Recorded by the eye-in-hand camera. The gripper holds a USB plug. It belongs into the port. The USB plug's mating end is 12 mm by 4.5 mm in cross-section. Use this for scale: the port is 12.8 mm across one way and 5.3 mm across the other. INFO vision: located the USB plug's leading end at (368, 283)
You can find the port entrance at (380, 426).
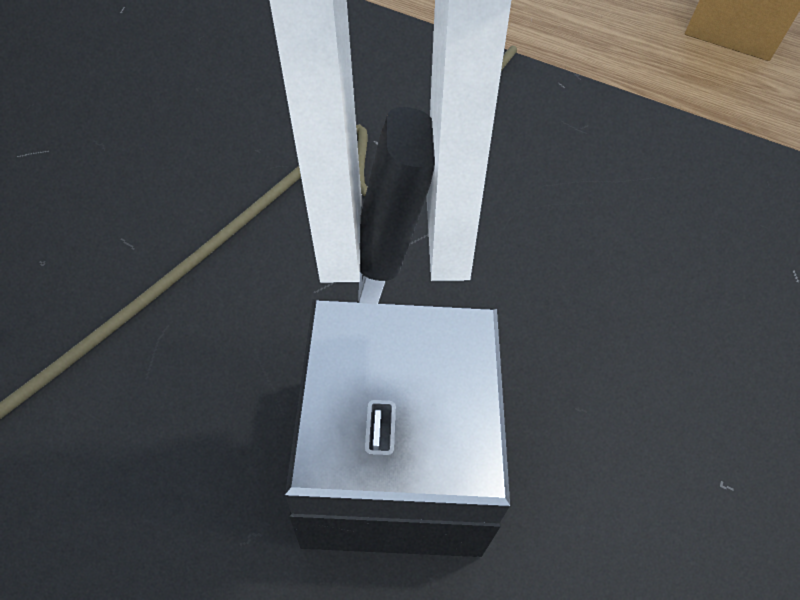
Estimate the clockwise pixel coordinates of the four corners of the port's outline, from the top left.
(371, 403), (392, 404), (390, 451), (368, 450)
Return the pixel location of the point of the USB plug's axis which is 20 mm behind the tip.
(384, 227)
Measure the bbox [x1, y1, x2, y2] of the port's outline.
[368, 403, 392, 451]
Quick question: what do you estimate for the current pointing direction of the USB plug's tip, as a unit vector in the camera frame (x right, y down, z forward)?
[-0.21, 0.56, 0.80]
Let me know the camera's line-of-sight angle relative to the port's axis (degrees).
23.7
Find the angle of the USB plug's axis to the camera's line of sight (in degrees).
37.6
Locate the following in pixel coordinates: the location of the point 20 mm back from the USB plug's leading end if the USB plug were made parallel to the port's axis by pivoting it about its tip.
(368, 226)
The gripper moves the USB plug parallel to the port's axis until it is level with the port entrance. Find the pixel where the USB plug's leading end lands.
(368, 350)
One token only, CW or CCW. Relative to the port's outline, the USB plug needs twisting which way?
CW
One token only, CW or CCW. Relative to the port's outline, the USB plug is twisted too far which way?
CCW
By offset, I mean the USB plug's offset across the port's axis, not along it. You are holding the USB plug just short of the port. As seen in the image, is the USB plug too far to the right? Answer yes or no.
No
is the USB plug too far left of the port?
yes
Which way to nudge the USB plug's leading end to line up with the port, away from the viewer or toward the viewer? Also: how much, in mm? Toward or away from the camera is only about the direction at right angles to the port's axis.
22 mm toward
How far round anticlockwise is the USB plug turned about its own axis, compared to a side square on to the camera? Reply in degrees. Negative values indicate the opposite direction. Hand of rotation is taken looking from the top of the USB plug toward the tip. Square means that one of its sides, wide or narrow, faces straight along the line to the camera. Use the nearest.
12.4
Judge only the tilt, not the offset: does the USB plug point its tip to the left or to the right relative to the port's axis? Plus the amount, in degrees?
9.8° left
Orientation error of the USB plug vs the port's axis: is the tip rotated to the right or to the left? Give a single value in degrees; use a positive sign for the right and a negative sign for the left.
-9.8
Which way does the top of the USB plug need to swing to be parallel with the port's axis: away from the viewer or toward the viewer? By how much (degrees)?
0.0°
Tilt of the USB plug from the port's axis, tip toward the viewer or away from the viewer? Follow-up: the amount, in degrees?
0.0°
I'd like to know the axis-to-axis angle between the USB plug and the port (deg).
9.8
